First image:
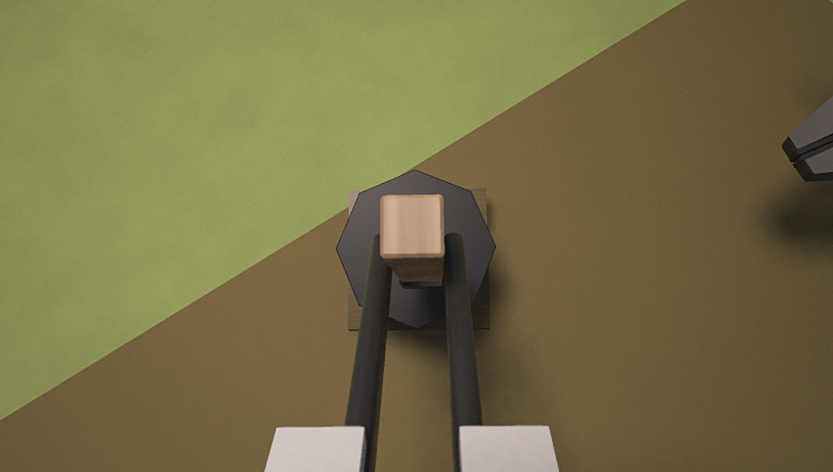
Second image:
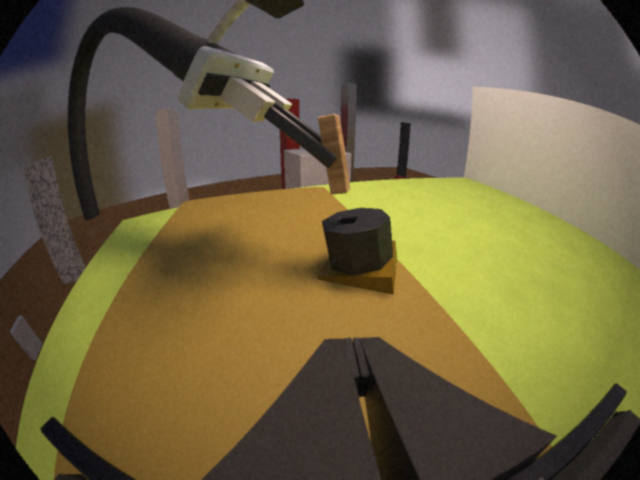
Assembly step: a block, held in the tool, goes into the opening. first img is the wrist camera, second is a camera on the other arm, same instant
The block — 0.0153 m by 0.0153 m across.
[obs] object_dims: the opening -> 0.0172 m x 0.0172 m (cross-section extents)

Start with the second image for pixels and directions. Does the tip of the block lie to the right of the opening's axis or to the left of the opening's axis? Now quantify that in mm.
Left, 0.6 mm
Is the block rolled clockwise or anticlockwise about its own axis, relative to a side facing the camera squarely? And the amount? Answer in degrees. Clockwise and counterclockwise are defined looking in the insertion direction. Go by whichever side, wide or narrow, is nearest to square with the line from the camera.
Hard to tell from this view: somewhere between 36° clockwise and 8° clockwise. A closer look or another angle would help.
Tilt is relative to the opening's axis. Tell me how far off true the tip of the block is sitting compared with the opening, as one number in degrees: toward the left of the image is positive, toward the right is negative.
2°
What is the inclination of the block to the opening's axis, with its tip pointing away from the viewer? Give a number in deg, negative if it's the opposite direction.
0
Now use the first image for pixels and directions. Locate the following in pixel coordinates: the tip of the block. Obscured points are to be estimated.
(421, 260)
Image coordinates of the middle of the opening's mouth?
(422, 265)
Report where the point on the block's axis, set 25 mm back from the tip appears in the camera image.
(418, 250)
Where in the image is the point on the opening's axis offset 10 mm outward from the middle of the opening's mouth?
(422, 263)
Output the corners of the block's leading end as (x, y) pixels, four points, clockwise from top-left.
(402, 242), (439, 241), (440, 278), (402, 279)
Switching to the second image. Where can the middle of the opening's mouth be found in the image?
(346, 220)
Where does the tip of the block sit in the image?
(340, 192)
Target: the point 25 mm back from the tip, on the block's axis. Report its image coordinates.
(336, 164)
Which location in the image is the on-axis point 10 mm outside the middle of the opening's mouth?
(344, 210)
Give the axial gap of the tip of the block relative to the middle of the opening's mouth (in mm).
27.3 mm
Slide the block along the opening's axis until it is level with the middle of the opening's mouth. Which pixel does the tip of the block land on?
(345, 220)
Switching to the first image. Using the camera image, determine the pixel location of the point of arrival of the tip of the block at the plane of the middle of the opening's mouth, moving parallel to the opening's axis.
(422, 266)
